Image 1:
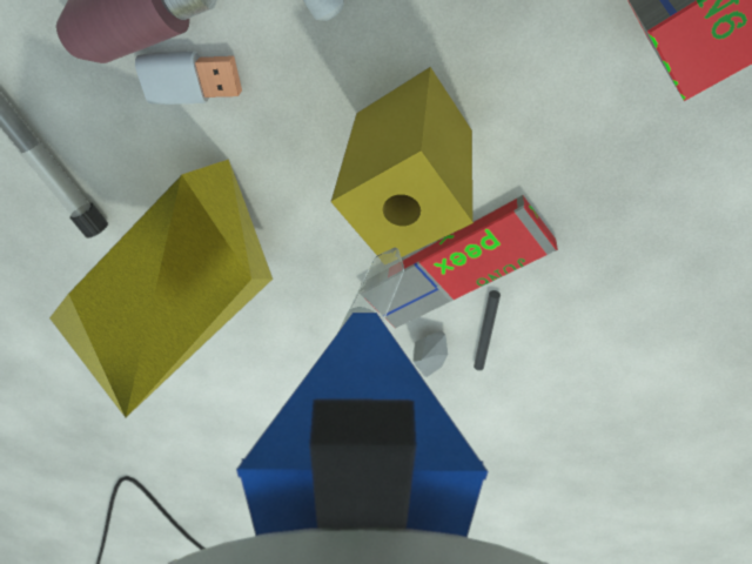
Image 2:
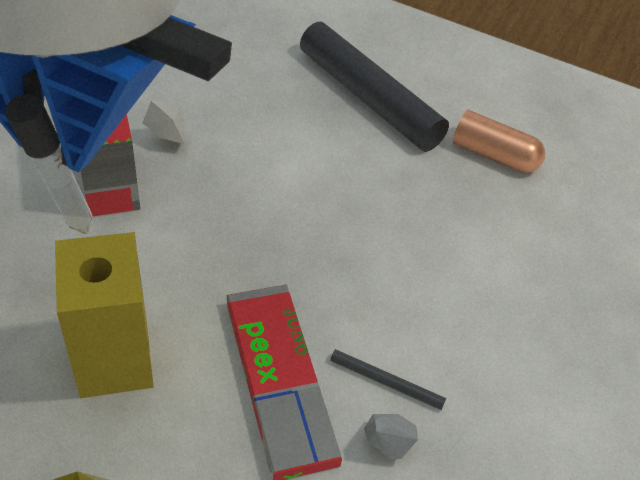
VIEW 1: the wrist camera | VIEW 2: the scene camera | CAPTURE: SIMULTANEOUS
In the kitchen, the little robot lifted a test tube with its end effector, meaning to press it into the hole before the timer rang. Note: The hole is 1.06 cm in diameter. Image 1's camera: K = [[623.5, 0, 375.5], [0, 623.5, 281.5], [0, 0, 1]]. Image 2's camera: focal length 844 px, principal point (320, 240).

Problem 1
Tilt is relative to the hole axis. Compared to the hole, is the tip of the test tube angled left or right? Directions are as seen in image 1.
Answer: Right.
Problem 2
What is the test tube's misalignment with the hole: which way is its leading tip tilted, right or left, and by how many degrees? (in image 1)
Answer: Right, 9.8 degrees
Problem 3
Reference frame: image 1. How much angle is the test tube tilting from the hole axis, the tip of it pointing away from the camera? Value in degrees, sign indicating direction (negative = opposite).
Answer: +2.8
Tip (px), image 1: (395, 250)
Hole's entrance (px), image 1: (401, 210)
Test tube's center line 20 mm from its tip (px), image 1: (373, 299)
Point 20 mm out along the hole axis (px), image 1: (395, 256)
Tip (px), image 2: (85, 231)
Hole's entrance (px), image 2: (95, 269)
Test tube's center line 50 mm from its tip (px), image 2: (32, 125)
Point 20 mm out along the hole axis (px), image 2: (87, 229)
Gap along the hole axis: 1.89 cm
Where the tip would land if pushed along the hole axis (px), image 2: (93, 269)
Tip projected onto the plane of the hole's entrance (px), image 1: (401, 207)
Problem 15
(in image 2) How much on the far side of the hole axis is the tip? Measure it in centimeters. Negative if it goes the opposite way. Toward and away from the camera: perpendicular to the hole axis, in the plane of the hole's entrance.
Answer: +0.05
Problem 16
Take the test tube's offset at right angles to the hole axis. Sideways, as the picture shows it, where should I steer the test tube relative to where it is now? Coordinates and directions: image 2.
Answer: Further right
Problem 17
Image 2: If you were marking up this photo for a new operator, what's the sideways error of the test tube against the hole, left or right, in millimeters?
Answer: Left, 0.7 mm
